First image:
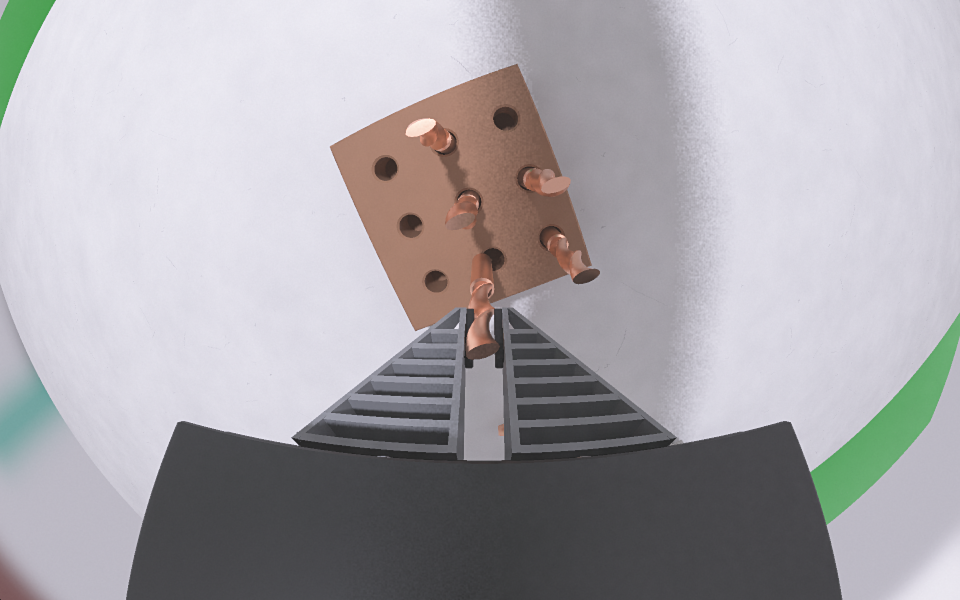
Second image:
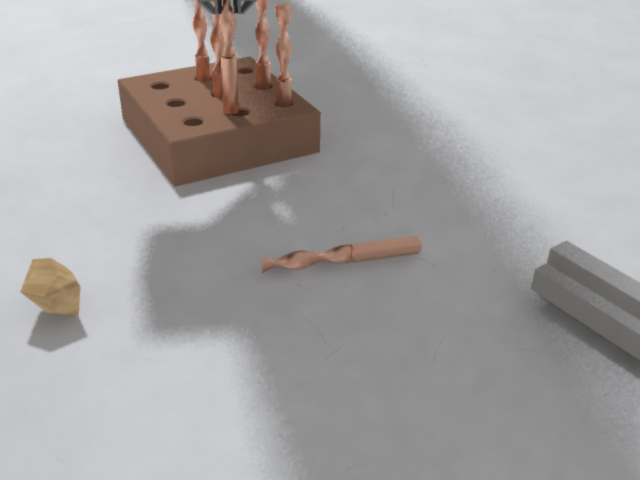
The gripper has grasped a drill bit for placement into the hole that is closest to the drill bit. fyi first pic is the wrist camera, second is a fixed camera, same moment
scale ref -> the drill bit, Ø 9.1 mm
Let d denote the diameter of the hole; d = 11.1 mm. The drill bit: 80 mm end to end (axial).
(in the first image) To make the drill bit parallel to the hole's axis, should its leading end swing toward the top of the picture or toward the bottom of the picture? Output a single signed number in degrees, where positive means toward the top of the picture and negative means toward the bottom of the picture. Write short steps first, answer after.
Leading end at (481,262)
50 mm back along its center line: (482,305)
If it were straight, that would be at (480,301)
The difference has a component of 4.2 px toward the bottom of the picture
At about 2.79 px/mm, that's 4.2 / 2.79 = 1.5 mm
Its rear end leans asin(1.5 / 50) = 2° that way, so its leading end points toward the top of the picture
Answer: -2
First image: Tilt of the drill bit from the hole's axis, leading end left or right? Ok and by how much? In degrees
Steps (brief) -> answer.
Leading end at (481,262)
50 mm back along its center line: (482,305)
If it were straight, that would be at (480,301)
The difference has a component of 1.4 px right
At about 3.0 px/mm, that's 1.4 / 3.0 = 0.5 mm
Its rear end leans asin(0.5 / 50) = 1° that way, so its leading end points left
Answer: left, 1°
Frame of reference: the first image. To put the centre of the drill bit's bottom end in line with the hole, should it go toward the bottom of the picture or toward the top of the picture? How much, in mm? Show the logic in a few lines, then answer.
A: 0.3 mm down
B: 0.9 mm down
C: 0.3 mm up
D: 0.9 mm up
Leading end at (481,262), hole at (492,260)
Gap along the axis ≈ 0.3 mm
Pushed straight in, it lands at (481,262)
Its miss has a component of 1.9 px toward the bottom of the picture
Scale that way ≈ 2.07 px/mm
Offset = 1.9 / 2.07 = 0.9 mm
Answer: D
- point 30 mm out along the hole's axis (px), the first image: (494,279)
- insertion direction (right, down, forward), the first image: [0.00, -0.33, 0.94]
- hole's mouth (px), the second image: (239,111)
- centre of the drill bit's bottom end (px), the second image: (231,112)
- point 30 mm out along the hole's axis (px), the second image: (237,63)
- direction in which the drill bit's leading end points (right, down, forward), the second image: [-0.03, 0.81, 0.58]
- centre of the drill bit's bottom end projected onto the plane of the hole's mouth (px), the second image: (231,112)
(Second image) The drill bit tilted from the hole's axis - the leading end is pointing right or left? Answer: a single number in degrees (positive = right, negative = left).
-1
